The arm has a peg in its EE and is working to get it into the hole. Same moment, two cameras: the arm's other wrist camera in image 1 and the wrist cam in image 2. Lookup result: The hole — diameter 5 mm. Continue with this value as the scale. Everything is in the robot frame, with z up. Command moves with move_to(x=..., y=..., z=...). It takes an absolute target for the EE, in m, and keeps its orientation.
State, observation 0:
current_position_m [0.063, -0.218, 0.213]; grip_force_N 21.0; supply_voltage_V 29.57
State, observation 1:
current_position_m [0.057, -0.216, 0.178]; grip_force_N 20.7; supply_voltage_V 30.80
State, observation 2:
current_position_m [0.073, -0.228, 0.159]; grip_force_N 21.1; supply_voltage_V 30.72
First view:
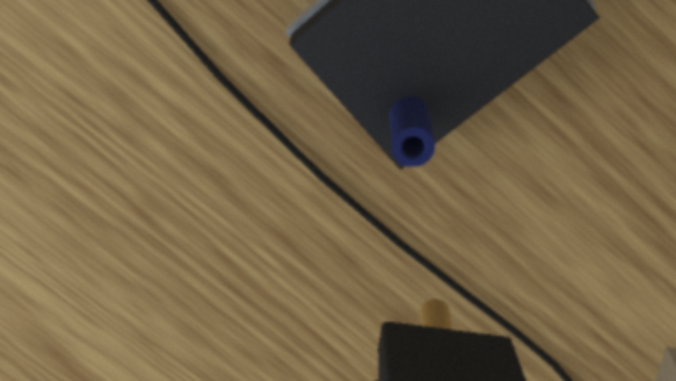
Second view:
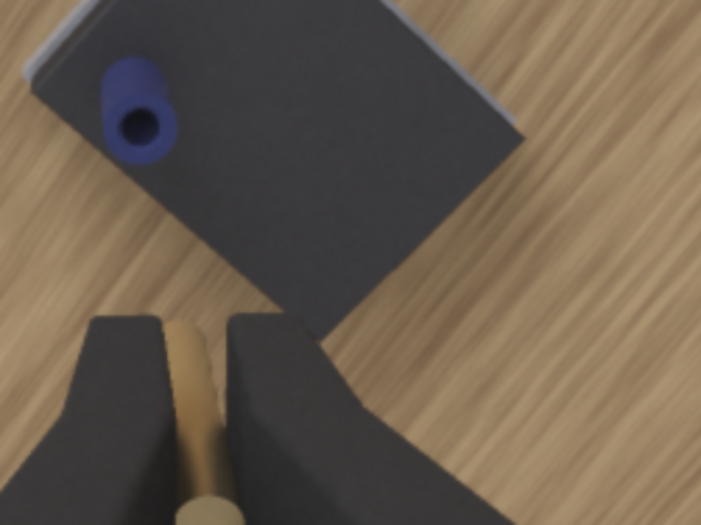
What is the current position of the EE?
[0.073, -0.228, 0.159]
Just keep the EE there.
move_to(x=0.073, y=-0.228, z=0.159)
